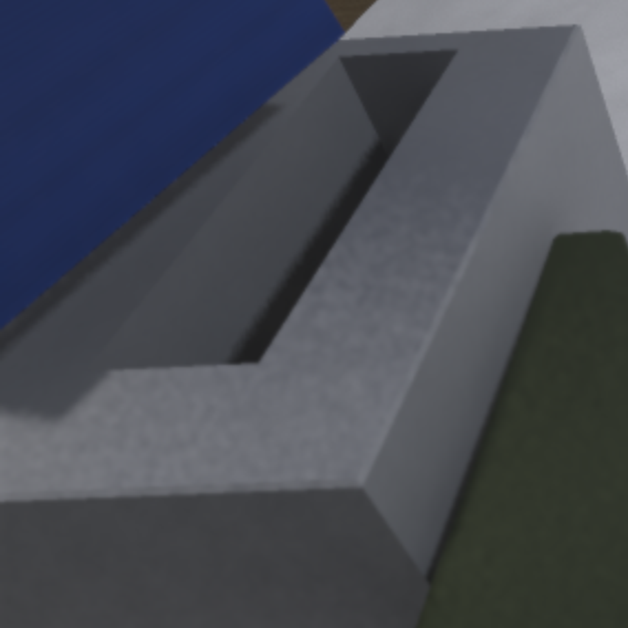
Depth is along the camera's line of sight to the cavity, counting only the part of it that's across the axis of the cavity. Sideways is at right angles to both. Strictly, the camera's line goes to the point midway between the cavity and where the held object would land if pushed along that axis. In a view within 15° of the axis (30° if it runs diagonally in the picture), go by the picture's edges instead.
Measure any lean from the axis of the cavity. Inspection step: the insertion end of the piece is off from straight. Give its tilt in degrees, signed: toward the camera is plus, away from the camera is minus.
7°
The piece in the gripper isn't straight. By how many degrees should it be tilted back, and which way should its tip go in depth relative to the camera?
7°, tip away from the camera
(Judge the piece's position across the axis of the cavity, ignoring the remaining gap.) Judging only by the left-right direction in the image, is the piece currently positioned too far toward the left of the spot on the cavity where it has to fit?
Yes
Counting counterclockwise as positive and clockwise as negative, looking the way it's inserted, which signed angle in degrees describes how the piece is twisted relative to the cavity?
-12°
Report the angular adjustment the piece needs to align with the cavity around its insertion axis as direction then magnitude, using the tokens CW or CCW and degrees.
CCW 12
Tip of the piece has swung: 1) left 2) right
2
